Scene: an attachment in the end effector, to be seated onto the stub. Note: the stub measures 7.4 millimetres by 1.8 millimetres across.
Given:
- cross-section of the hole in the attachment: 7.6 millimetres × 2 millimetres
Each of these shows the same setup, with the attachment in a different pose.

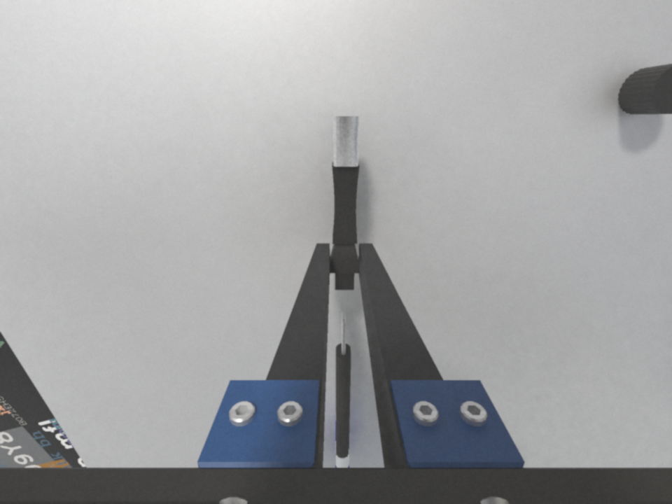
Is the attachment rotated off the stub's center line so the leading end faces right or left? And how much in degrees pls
0.0°
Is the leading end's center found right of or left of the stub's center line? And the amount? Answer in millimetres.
0.0 mm
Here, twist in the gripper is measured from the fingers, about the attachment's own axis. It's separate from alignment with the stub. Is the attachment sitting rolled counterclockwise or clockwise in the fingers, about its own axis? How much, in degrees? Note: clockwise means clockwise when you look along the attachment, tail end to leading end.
0.0°
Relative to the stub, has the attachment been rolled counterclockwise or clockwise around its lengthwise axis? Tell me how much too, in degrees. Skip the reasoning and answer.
0.0°
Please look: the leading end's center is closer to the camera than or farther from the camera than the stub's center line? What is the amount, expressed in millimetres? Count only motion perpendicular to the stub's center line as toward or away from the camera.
0.0 mm
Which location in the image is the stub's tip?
x=343, y=315
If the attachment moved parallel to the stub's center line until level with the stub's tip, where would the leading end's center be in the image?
x=343, y=315
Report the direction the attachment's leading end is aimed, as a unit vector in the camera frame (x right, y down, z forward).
[0.00, 0.92, 0.38]

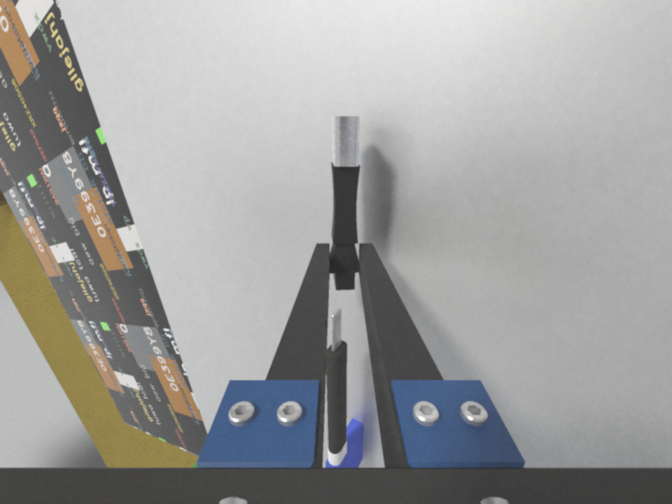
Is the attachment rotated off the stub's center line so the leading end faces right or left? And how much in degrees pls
0.5° left
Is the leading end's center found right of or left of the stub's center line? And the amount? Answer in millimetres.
3.5 mm right
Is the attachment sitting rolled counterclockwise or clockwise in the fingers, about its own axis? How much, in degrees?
4.2° counterclockwise
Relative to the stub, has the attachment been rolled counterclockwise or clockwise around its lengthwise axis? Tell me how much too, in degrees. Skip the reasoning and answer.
34.1° counterclockwise
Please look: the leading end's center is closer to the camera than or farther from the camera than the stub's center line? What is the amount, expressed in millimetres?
3.7 mm farther
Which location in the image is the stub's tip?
x=336, y=311
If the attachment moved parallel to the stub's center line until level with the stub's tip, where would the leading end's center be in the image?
x=343, y=306
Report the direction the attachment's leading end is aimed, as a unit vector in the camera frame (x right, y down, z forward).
[0.00, 0.92, 0.38]

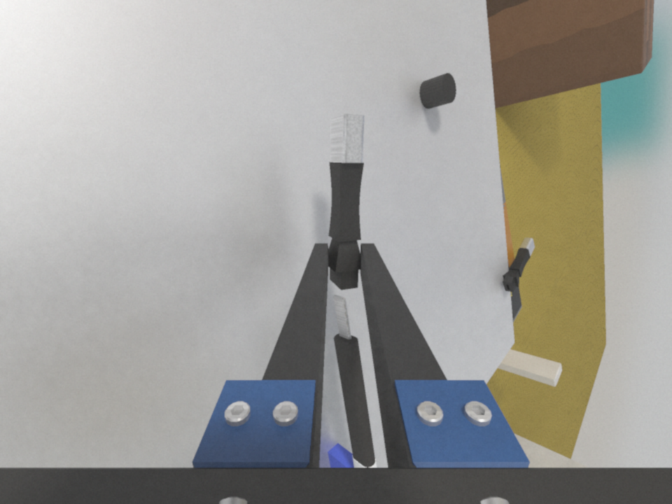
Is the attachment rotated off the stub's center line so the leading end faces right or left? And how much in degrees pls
9.2° left
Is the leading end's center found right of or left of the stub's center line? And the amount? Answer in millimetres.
2.7 mm right
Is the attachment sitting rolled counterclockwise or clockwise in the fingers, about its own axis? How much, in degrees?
21.8° counterclockwise
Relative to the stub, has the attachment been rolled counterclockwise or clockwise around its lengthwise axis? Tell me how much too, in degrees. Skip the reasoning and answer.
21.1° clockwise
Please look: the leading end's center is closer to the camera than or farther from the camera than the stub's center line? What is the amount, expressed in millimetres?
0.2 mm closer
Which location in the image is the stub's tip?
x=339, y=296
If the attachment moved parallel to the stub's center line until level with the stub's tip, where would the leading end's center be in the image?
x=345, y=295
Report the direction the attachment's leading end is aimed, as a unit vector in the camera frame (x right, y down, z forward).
[-0.02, 0.96, 0.27]

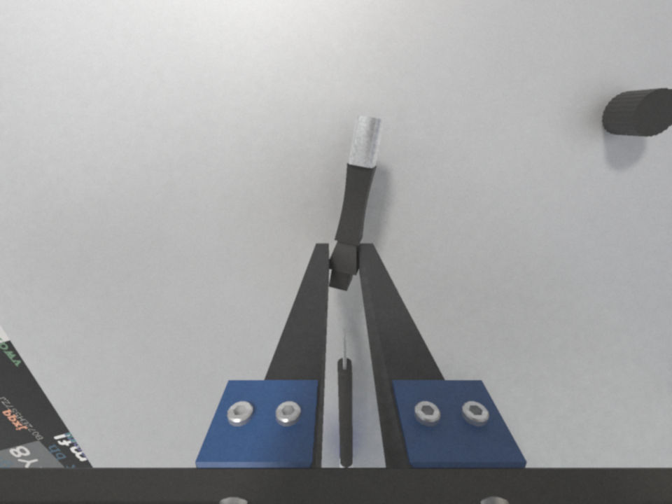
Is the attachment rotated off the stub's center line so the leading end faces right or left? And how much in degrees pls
10.4° left
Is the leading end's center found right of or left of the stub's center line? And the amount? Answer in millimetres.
1.1 mm left
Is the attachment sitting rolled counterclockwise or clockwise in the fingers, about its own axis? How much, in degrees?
12.6° clockwise
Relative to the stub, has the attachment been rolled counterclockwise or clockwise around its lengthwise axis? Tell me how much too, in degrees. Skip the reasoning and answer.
12.7° clockwise
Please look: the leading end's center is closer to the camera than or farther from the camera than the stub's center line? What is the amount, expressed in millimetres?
3.3 mm closer
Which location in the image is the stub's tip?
x=344, y=332
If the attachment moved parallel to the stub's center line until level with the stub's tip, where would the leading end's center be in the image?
x=341, y=336
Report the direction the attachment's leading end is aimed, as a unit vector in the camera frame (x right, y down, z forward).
[-0.16, 0.92, 0.35]

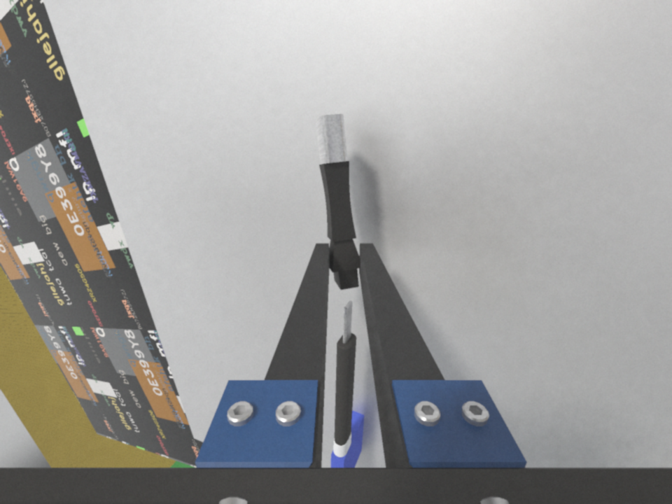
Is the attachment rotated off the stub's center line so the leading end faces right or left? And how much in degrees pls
7.7° right
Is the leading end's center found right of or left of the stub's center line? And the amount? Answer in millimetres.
1.3 mm left
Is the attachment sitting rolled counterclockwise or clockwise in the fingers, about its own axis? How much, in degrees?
11.6° counterclockwise
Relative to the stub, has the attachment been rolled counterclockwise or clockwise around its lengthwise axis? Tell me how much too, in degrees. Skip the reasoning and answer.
36.9° counterclockwise
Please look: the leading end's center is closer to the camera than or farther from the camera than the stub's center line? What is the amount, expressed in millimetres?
2.6 mm closer
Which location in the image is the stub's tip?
x=348, y=304
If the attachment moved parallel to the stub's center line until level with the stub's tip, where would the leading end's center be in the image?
x=345, y=307
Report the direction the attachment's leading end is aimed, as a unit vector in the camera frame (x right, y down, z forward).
[0.11, 0.96, 0.24]

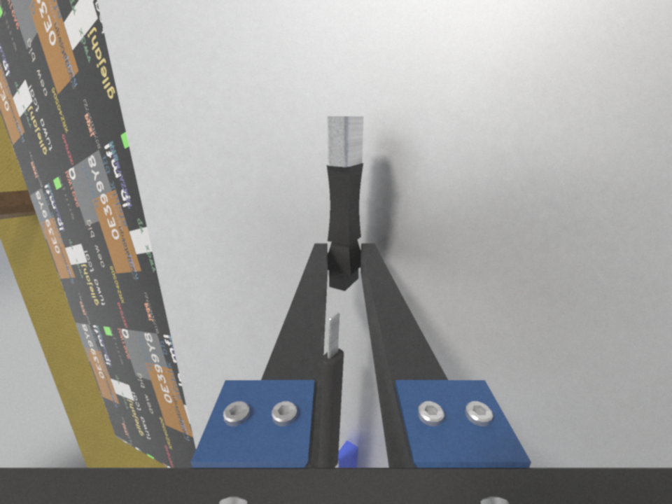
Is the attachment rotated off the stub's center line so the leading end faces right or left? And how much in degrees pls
2.1° right
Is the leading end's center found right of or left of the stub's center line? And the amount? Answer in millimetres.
3.6 mm right
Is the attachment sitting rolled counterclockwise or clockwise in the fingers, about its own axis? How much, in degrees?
28.7° clockwise
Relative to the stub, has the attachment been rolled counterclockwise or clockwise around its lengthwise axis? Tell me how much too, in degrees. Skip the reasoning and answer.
4.7° counterclockwise
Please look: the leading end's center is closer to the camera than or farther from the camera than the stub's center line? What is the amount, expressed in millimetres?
7.6 mm farther
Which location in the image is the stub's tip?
x=334, y=315
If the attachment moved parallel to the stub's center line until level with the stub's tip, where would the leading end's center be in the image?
x=342, y=307
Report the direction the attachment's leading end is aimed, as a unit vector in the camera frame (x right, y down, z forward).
[0.00, 0.92, 0.38]

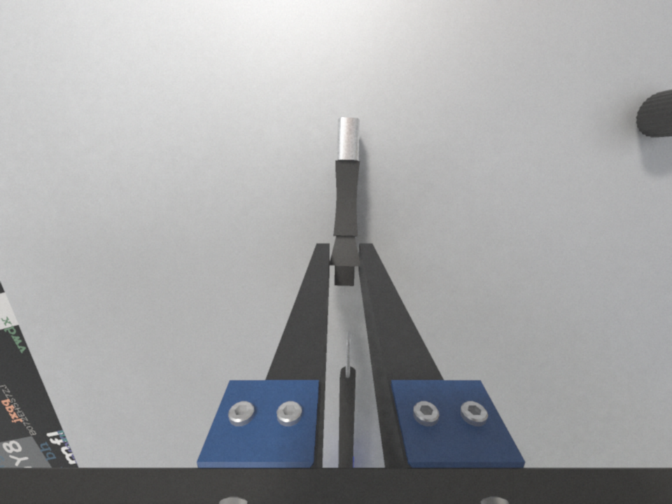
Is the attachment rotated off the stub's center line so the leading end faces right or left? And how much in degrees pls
0.5° left
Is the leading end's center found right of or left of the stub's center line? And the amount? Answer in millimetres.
2.7 mm left
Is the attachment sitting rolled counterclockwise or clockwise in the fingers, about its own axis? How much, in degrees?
0.3° counterclockwise
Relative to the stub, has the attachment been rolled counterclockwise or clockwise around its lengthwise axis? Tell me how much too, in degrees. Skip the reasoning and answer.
4.9° counterclockwise
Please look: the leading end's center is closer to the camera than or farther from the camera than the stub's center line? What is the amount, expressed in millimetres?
0.2 mm farther
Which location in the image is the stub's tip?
x=348, y=334
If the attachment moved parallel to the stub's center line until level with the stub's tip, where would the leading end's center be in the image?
x=342, y=334
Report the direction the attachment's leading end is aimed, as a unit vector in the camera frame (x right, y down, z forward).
[-0.03, 1.00, 0.01]

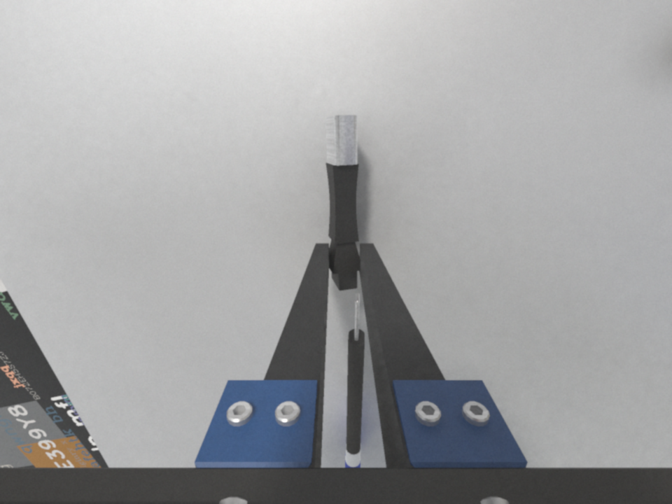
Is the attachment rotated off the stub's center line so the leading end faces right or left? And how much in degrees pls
1.6° right
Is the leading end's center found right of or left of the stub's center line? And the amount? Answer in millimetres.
6.0 mm left
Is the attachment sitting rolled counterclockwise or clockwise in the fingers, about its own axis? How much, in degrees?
14.7° counterclockwise
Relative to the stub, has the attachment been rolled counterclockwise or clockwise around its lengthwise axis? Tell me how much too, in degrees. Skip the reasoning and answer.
19.0° counterclockwise
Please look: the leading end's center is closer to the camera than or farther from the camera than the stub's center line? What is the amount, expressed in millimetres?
8.0 mm farther
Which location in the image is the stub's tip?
x=357, y=296
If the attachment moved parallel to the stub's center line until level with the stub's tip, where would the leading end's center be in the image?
x=344, y=287
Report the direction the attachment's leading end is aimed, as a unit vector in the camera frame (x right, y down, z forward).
[0.03, 0.94, 0.35]
